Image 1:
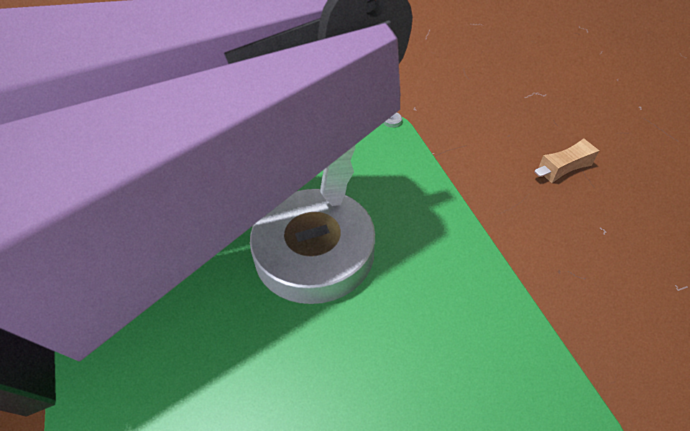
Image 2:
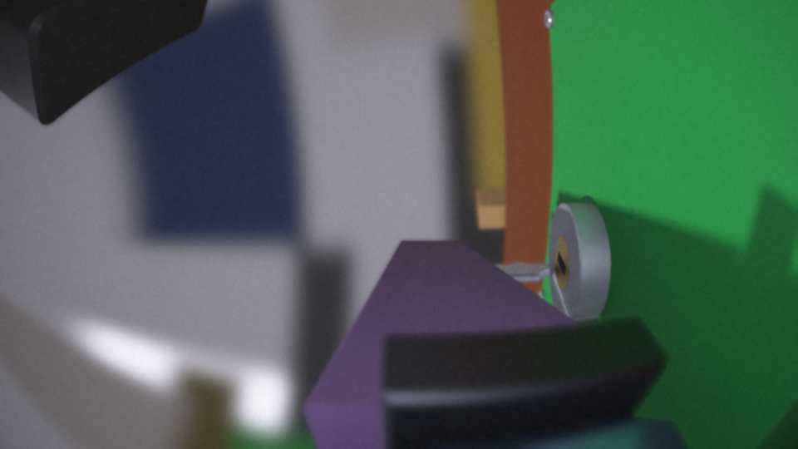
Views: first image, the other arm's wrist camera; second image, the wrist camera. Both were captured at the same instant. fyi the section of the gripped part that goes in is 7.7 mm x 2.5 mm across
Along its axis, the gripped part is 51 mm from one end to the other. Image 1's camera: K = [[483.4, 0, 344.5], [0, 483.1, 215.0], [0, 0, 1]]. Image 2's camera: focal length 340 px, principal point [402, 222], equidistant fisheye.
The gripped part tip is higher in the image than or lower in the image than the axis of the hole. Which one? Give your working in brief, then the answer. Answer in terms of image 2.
Tip at [550, 269], hole at [561, 263]
Gap along the axis ≈ 0.6 mm
Pushed straight in, it lands at [552, 269]
Its miss has a component of 5.9 px toward the bottom of the picture
Scale that way ≈ 3.74 px/mm
Offset = 5.9 / 3.74 = 1.6 mm
So: lower
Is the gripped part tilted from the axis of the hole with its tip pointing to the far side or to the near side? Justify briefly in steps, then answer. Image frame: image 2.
Tip at [550, 269]
10 mm back along its center line: [516, 270]
If it were straight, that would be at [515, 271]
The difference has a component of 1.4 px to the far side
At about 0.48 px/mm, that's 1.4 / 0.48 = 2.9 mm
Its rear end leans asin(2.9 / 10) = 17° that way, so its tip points to the near side
So: near side
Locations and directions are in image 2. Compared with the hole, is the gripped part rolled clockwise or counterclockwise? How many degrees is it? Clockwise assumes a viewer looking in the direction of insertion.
4° counterclockwise
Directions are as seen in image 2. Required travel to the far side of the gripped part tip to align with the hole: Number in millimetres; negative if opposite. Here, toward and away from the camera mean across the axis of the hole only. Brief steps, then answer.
Image 2: tip at [550, 269], hole at [561, 263]
Image 1: tip at [334, 202], hole at [312, 233]
Let g be the gap along the axis, d the offset away from image 2's camera, and s the offset downward in image 2
s ≈ 1.6 mm
In image 2 it looks 3.4 mm out along the axis: 0.96 g + 0.27 d = 3.4
In image 1 it looks 6.4 mm across the axis (right is positive): 0.71 d - 0.7 s = 6.4
Solving: g = 0.6 mm, d = 10.6 mm
So: -10.6
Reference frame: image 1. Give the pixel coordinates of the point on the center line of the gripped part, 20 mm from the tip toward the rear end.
[347, 131]
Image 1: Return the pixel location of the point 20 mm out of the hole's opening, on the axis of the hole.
[305, 174]
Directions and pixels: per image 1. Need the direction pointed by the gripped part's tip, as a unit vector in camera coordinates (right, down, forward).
[-0.16, 0.80, 0.58]
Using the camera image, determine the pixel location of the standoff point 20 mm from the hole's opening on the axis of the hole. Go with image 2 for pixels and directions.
[484, 265]
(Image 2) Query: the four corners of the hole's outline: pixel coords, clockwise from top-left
[558, 250], [566, 266], [564, 276], [557, 259]
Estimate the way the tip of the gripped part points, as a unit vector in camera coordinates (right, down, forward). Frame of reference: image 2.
[0.88, -0.07, -0.47]
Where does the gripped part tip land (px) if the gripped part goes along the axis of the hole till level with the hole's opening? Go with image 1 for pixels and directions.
[334, 204]
